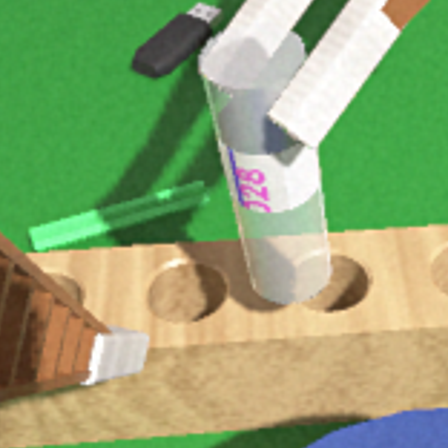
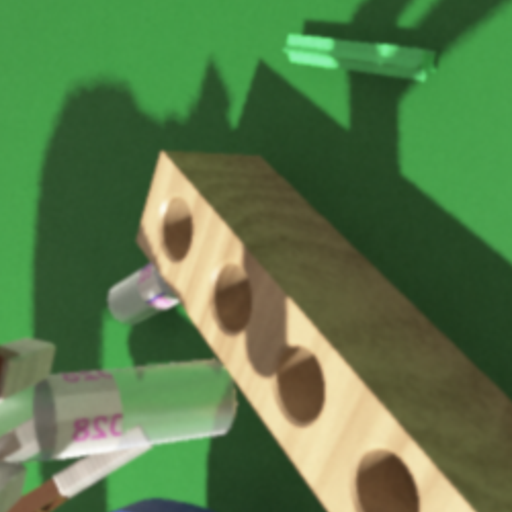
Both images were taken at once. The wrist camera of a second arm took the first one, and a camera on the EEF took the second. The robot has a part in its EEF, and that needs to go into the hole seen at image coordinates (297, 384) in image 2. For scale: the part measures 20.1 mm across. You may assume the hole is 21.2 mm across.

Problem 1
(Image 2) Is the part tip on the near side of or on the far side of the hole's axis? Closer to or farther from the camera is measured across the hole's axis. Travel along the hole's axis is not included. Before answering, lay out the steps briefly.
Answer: Image 2: leading end at [219, 396], hole at [297, 384]
Image 1: leading end at [291, 274], hole at [329, 279]
Let g be the gap along the axis, d the offset away from image 2's camera, and s the offset downward in image 2
s ≈ -0.1 mm
In image 2 it looks 21.5 mm out along the axis: 0.79 g + 0.61 d = 21.5
In image 1 it looks 1.3 mm out along the axis: 0.67 g - 0.59 d - 0.45 s = 1.3
Solving: g = 15.4 mm, d = 15.3 mm
=> Far side
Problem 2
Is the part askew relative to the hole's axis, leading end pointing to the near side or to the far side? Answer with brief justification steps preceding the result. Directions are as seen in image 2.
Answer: If it were straight, the part would be seen about 58° from end-on
It's seen about 62° from end-on
Its rear end leans 62 - 58 = 4° to the far side, so its leading end points to the near side
=> Near side
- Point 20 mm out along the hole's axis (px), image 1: [328, 225]
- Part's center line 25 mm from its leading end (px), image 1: [278, 203]
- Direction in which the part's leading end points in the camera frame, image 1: [0.07, 0.60, 0.80]
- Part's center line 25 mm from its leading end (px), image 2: [134, 406]
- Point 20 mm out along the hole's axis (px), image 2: [235, 394]
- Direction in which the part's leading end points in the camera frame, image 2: [0.87, -0.03, 0.50]
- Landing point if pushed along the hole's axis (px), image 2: [264, 389]
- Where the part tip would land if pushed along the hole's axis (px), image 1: [293, 314]
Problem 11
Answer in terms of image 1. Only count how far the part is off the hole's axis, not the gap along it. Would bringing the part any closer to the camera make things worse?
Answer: Yes
